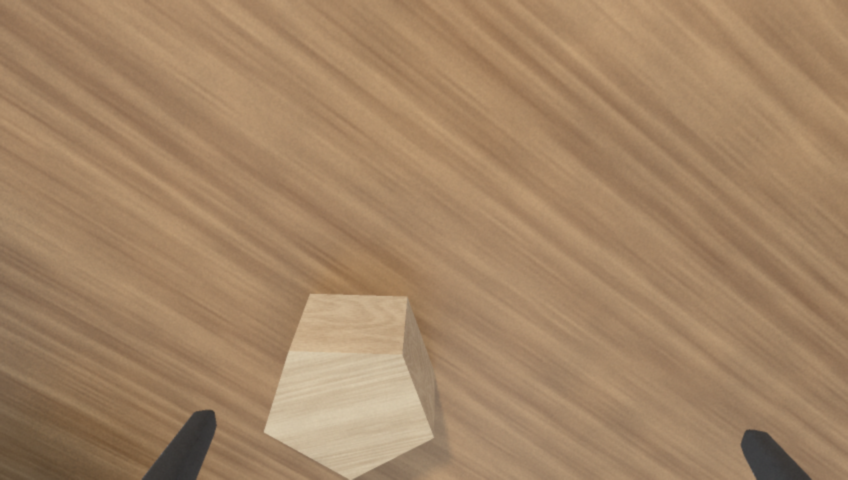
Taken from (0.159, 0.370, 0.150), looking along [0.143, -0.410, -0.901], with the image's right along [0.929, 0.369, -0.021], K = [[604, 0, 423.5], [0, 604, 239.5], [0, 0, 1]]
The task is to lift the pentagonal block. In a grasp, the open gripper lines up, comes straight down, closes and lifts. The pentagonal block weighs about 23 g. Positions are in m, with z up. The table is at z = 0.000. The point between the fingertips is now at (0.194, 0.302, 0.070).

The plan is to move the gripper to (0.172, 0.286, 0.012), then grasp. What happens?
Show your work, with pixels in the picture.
Open fingertips: (193, 288) and (539, 300)
Their height above the table: 0.012 m
Way in: clear.
Between the pads: nothing. They close 0.005 m to the side of it.
Answer: The fingers miss it, and close on air.
